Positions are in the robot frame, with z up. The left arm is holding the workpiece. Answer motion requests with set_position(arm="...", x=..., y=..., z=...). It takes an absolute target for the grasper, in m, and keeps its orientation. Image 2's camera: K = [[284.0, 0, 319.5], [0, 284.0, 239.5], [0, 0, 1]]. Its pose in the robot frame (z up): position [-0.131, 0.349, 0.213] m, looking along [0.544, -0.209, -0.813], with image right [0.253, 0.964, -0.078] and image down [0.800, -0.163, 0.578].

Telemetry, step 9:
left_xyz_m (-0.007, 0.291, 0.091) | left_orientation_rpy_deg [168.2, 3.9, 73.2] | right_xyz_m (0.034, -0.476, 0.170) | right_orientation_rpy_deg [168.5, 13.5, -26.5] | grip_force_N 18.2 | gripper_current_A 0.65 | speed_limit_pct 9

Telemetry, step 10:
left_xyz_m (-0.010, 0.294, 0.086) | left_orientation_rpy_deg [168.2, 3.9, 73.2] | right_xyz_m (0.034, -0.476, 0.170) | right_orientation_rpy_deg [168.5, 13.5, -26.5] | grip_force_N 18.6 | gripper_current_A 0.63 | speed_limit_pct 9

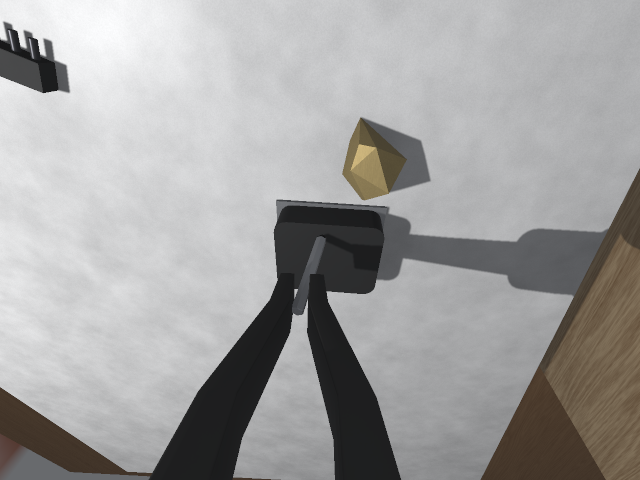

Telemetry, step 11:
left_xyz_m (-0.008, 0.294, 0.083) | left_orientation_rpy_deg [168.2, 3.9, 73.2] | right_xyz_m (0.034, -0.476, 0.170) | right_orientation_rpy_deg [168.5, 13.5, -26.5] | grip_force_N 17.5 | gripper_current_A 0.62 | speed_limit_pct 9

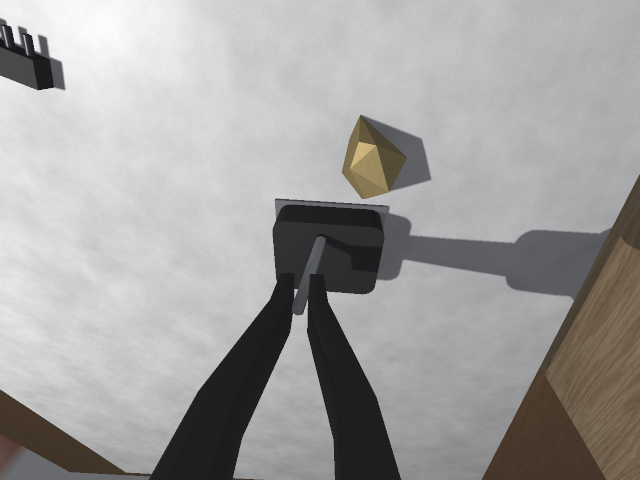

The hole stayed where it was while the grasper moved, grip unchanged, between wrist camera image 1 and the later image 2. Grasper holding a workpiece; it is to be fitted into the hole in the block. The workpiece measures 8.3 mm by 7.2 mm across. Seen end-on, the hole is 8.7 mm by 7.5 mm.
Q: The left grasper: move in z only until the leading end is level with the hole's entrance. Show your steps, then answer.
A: Now at (-0.008, 0.294, 0.083)
Move by (0.000, 0.000, -0.003)
x: -0.008 + 0.000 = -0.008
y: 0.294 + 0.000 = 0.294
z: 0.083 - 0.003 = 0.080
So: set_position(arm="left", x=-0.008, y=0.294, z=0.080)
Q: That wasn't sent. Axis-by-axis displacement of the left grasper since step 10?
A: (0.002, 0.000, -0.003)
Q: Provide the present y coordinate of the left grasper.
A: 0.294
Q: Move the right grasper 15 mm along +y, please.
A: set_position(arm="right", x=0.034, y=-0.461, z=0.170)
